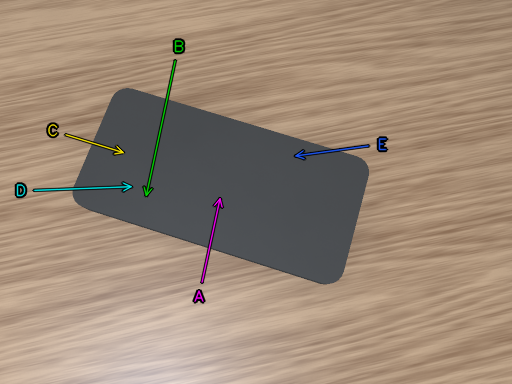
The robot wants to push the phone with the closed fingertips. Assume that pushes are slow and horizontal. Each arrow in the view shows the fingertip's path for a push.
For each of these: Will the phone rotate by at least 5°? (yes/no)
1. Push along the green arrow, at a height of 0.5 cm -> yes
